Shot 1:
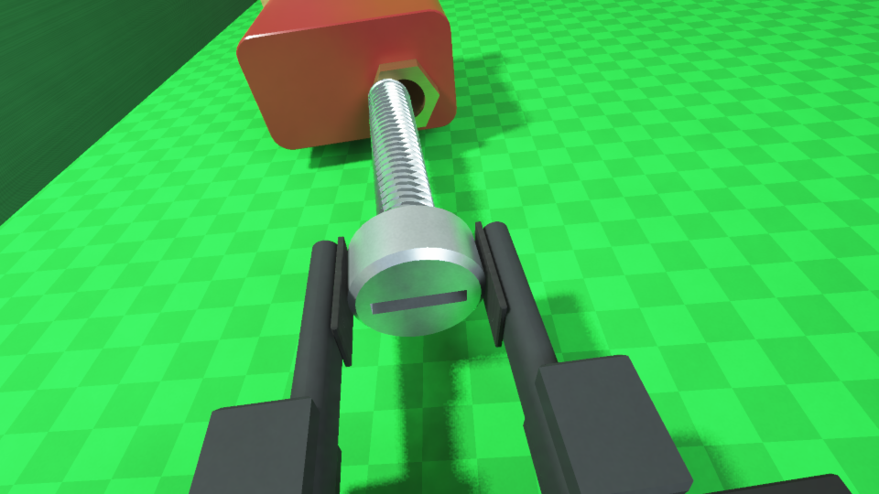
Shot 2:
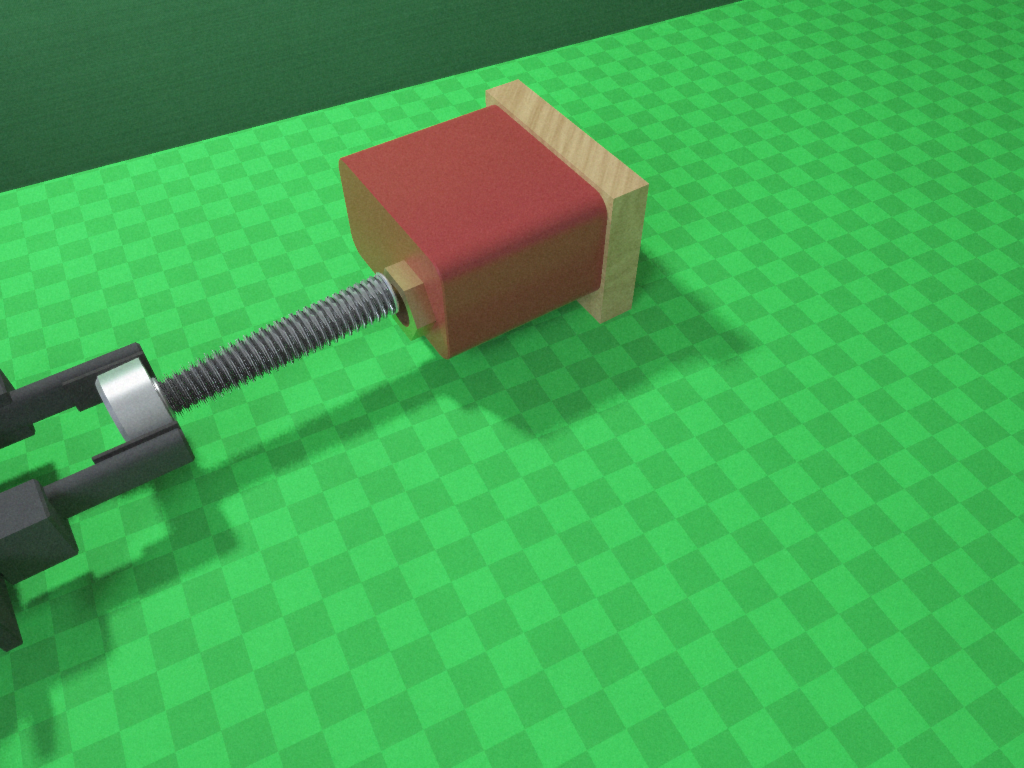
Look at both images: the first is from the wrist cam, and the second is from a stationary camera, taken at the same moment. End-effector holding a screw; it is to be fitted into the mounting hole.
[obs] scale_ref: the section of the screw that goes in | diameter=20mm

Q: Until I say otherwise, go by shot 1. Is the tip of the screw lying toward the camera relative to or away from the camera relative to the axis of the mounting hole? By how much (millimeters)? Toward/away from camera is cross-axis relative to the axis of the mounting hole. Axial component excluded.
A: Toward, 2.0 mm
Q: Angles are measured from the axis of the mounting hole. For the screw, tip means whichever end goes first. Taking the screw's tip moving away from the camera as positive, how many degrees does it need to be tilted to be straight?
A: 2°
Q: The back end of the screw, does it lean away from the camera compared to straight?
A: Yes
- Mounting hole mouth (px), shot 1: (404,100)
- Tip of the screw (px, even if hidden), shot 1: (388,98)
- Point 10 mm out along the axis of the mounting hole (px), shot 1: (405,109)
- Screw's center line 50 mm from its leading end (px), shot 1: (397,157)
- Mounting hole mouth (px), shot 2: (398,305)
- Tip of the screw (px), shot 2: (388,292)
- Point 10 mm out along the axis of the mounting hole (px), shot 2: (377,314)
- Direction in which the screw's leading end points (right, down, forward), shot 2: [0.83, -0.45, 0.33]
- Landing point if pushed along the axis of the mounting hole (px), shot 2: (390,291)
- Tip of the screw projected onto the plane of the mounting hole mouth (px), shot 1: (388,97)
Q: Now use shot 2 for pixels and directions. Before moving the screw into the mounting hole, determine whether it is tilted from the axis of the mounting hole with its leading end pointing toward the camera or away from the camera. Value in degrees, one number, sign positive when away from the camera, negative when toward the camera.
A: 0
